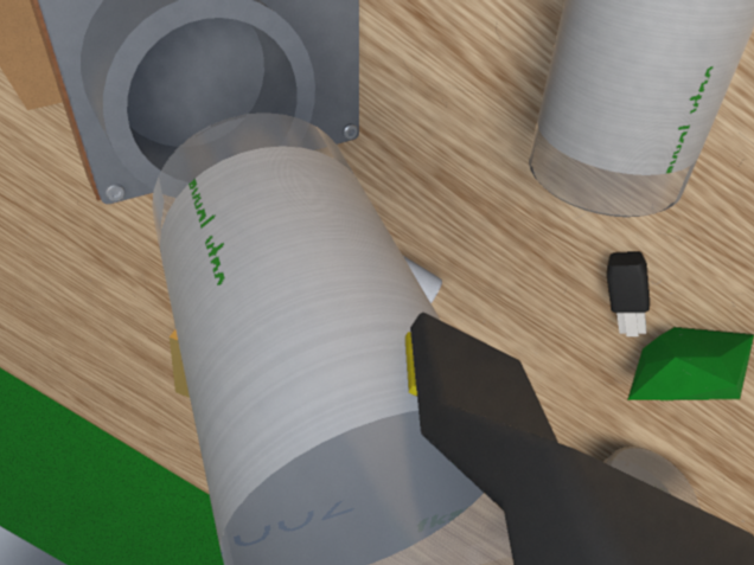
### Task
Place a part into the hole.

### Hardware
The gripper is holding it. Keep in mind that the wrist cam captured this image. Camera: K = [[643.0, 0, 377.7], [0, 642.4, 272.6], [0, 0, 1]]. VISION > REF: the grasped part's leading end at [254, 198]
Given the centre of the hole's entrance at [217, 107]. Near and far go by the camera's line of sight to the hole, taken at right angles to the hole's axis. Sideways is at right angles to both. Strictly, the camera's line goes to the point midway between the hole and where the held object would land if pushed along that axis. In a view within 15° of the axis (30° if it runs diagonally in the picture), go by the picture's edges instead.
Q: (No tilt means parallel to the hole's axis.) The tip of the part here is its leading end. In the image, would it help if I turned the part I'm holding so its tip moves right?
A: No
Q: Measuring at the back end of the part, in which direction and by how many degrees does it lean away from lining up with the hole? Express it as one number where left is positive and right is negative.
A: +10°
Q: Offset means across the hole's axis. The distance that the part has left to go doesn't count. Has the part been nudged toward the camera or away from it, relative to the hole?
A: Away from it
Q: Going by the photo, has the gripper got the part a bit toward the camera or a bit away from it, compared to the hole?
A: A bit away from the camera, 3 mm.
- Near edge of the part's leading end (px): [201, 133]
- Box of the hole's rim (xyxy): [127, 17, 297, 183]
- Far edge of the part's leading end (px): [297, 249]
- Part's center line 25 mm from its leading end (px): [276, 254]
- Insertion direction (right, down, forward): [-0.50, -0.57, 0.65]
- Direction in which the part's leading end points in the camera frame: [-0.35, -0.66, 0.66]
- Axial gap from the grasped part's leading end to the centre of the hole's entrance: 45 mm
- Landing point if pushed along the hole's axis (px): [202, 130]
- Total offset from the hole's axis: 9 mm
